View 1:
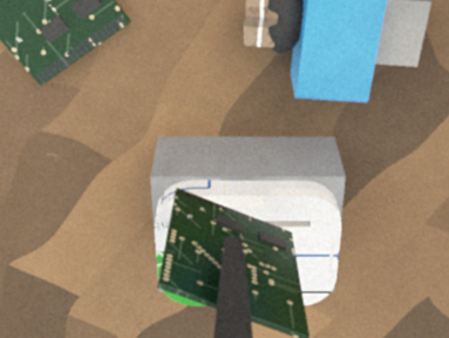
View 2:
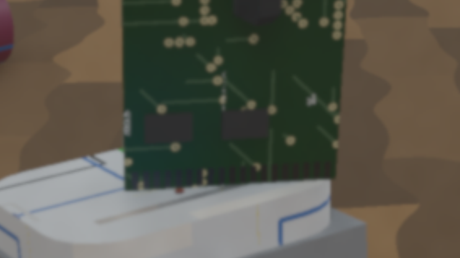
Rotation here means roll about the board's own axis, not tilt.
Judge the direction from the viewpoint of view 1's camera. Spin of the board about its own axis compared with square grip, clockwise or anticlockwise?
Clockwise
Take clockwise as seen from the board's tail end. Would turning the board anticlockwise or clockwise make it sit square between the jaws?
Anticlockwise
